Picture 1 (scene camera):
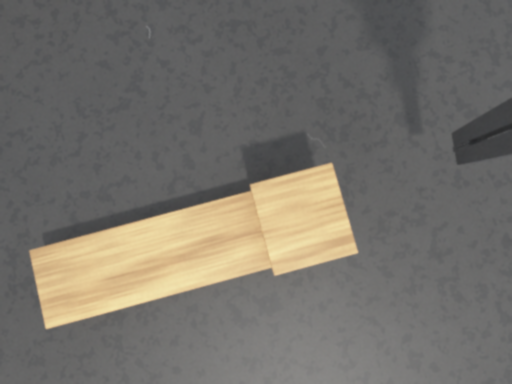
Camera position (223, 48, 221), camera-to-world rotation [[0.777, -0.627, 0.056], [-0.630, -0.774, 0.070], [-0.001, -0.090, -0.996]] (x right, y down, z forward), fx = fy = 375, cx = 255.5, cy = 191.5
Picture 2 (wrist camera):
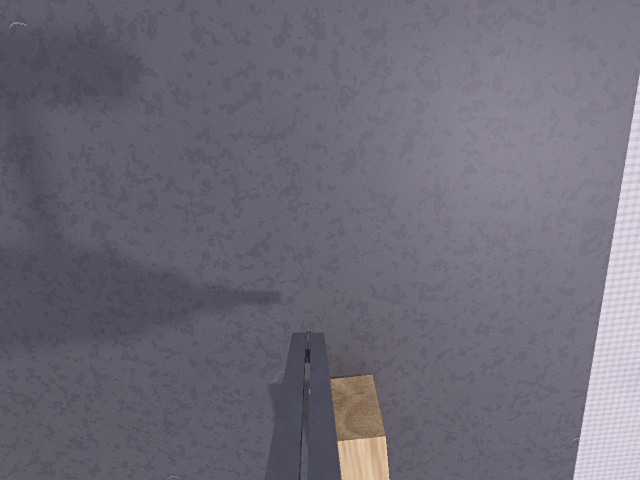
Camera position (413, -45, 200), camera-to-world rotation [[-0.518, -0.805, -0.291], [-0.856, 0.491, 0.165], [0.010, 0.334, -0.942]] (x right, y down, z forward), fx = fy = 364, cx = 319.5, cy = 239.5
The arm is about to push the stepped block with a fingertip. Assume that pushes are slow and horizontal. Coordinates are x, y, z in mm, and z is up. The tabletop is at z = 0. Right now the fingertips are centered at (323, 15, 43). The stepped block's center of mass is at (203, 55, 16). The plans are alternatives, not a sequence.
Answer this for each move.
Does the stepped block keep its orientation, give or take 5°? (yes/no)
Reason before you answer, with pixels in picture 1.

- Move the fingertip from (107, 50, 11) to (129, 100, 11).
Center of mass: (221, 239)
Path: (87, 358) to (65, 260)
Looking along the push, its line passes 86 mm left of the center of mass.
Pushing on the left turns it clockwise.
Answer: no

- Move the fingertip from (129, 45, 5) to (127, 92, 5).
Center of mass: (221, 239)
Path: (129, 336) to (77, 273)
Looking along the push, its line passes 75 mm left of the center of mass.
Pushing on the left turns it clockwise.
Answer: no

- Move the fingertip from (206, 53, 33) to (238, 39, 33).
Center of mass: (221, 239)
Path: (224, 240) to (292, 221)
The line of the push goes through the center of mass.
That leaves almost no lever to turn it.
Answer: yes
